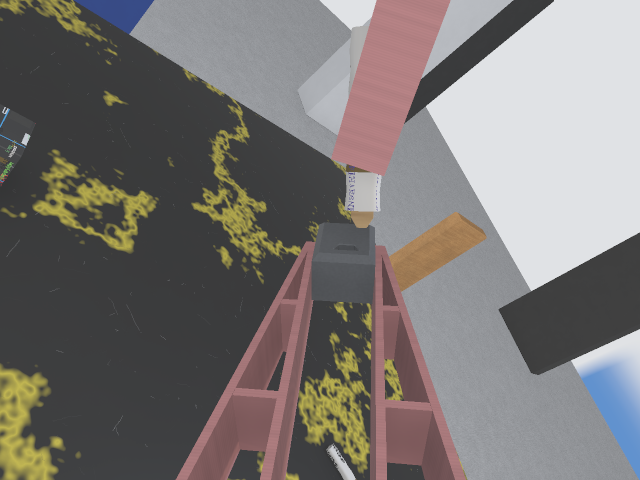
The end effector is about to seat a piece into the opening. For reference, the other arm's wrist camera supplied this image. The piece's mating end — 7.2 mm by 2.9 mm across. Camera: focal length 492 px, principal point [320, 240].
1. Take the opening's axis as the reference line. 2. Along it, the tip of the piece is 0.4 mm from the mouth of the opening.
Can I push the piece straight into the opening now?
No. Tilt the piece's back end 20 degrees closer to the camera, pivoting on its leading end. Move the piece 4.4 mm left and 12.2 mm closer to the camera. Then slide it straight in.

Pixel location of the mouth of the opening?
[346, 247]

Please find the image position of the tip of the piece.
[361, 227]

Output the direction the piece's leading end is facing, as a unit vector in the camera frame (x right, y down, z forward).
[-0.02, 0.99, 0.17]

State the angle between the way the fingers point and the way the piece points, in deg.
17 degrees

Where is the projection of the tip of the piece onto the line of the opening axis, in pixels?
[346, 245]

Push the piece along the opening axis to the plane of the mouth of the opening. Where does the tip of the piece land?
[361, 228]
